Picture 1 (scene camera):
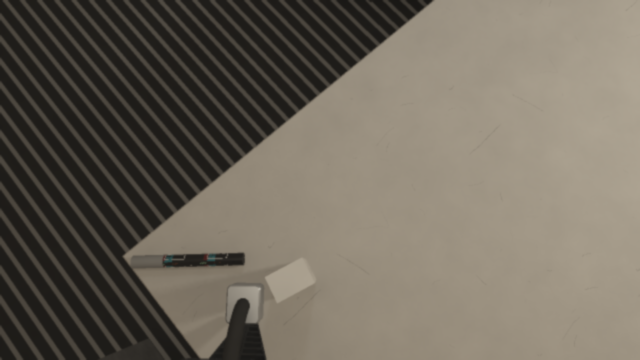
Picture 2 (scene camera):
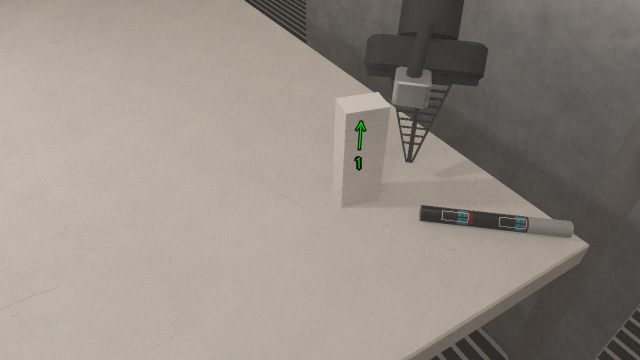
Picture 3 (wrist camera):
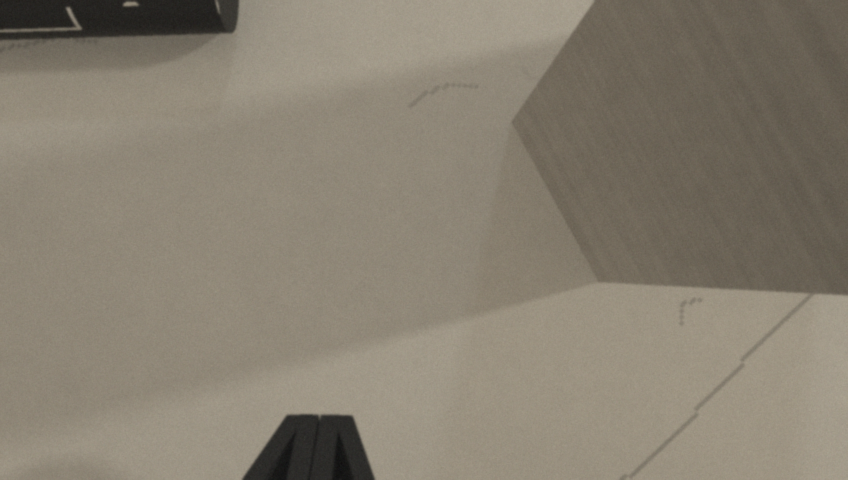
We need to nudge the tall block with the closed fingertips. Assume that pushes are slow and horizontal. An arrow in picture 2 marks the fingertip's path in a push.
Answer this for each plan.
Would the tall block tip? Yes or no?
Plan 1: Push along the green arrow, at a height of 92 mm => Yes
